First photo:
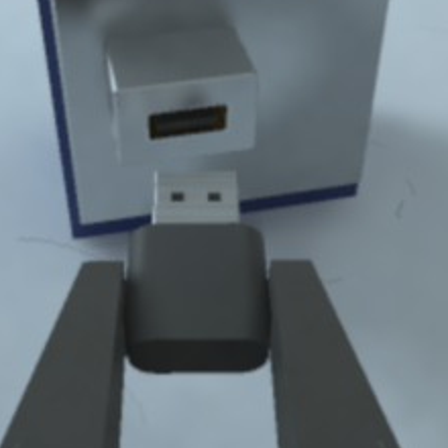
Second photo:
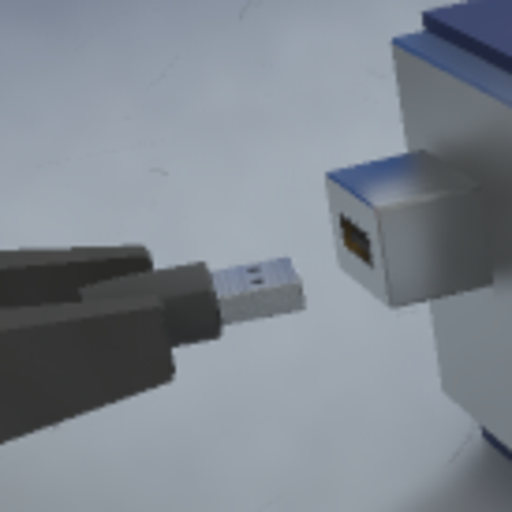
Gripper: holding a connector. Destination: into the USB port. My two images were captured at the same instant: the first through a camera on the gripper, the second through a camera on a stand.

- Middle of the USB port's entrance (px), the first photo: (188, 122)
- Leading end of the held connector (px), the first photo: (195, 181)
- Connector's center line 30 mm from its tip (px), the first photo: (197, 353)
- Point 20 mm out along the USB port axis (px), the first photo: (216, 209)
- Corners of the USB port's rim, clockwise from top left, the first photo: (147, 114), (227, 103), (227, 129), (148, 140)
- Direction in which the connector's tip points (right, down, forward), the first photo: [0.00, -0.60, 0.80]
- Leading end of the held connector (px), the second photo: (298, 282)
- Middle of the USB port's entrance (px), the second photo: (356, 240)
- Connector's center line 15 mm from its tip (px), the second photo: (193, 302)
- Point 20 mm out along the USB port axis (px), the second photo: (220, 272)
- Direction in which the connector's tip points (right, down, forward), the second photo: [0.97, -0.19, -0.15]
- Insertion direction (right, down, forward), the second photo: [0.97, -0.23, 0.05]
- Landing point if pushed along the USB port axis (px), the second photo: (359, 268)
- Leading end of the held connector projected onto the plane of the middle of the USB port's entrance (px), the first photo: (184, 144)
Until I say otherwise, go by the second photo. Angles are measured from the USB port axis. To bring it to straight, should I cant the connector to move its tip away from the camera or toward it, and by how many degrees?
Tip away from the camera, 11°
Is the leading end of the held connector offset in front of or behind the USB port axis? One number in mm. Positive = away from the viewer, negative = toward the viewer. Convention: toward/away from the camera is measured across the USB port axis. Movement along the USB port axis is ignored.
2
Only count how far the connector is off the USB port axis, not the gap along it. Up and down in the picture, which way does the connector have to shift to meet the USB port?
Up
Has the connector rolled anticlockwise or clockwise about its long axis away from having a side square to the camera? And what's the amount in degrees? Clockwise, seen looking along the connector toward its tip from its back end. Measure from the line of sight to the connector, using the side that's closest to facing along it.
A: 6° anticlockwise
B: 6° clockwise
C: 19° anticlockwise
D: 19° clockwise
D
